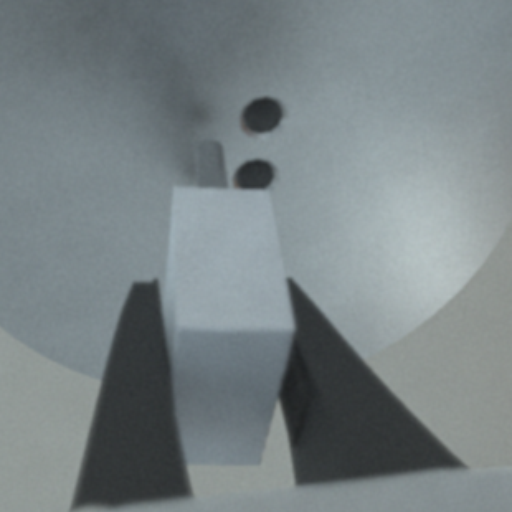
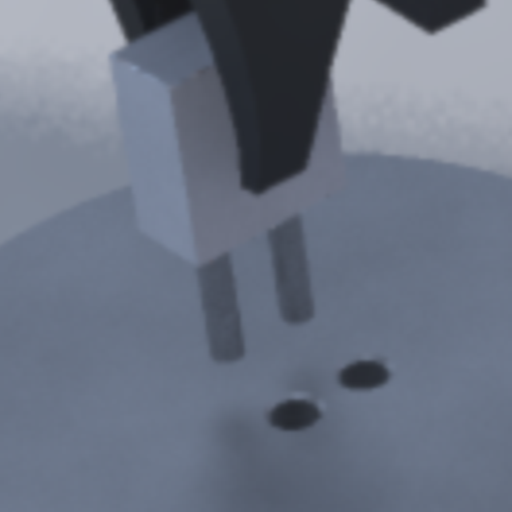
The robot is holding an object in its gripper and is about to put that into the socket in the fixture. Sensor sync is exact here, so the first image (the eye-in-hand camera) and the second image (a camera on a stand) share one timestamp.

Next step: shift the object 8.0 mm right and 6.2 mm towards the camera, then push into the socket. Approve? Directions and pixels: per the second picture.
No. Swing the object's back end 2 deg towards the camera, pivoting on its leading end. Then make that move, and guide it straight in.
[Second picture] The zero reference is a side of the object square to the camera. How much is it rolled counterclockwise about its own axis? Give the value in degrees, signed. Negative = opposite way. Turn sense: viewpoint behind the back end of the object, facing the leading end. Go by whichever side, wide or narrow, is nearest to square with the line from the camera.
33
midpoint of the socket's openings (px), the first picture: [259, 149]
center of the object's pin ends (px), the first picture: [206, 183]
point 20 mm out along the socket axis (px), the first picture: [280, 217]
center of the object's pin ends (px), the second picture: [262, 333]
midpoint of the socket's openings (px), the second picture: [329, 391]
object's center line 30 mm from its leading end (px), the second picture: [233, 146]
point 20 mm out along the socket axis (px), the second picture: [316, 270]
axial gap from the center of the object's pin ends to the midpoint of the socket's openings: 6.1 mm
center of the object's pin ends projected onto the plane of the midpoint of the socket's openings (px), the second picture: [267, 369]
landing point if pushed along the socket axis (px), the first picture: [202, 163]
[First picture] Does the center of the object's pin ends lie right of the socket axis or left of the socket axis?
left
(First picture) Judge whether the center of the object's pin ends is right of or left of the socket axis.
left
